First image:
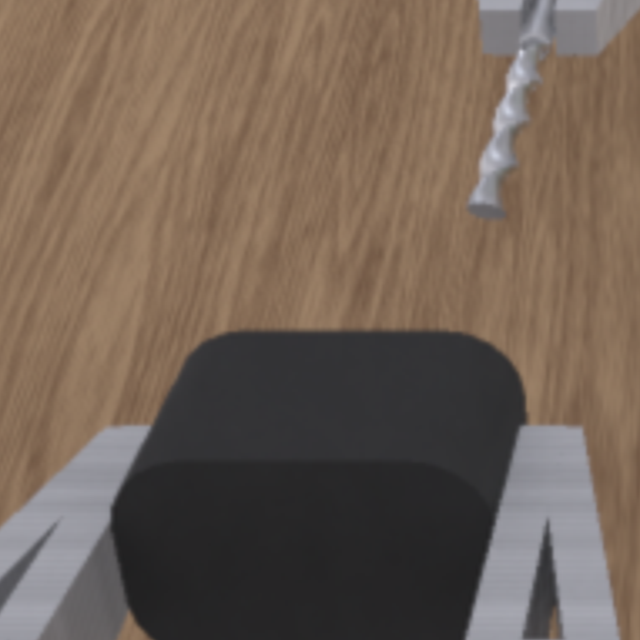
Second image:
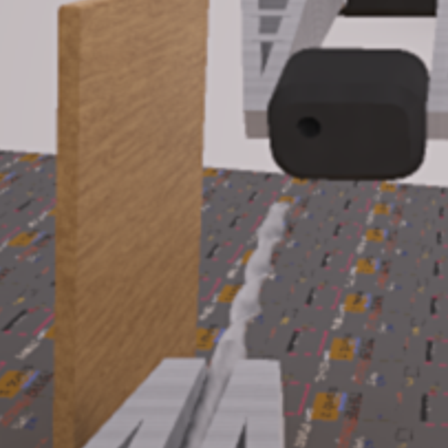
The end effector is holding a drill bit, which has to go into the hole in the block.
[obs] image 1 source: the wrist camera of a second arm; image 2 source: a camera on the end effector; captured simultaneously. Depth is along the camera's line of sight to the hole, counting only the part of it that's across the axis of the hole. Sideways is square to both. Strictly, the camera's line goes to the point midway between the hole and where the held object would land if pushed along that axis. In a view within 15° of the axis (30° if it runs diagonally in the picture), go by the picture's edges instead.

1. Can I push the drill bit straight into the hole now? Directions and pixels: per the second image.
Yes. It's lined up and straight, so push it straight in.

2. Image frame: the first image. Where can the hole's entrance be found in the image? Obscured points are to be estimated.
(436, 387)

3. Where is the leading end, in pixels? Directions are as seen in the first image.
(486, 211)

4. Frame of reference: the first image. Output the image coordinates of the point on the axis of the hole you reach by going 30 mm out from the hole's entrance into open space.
(494, 187)

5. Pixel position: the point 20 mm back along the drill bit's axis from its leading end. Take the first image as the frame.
(517, 106)

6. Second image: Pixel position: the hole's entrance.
(309, 127)

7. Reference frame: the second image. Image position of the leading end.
(281, 207)

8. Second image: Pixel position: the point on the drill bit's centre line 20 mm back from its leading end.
(253, 287)

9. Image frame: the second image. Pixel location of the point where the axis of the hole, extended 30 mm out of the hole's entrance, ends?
(276, 224)

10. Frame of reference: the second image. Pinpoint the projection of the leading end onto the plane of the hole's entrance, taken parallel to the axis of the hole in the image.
(309, 126)

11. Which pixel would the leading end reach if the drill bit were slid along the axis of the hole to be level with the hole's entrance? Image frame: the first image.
(435, 386)
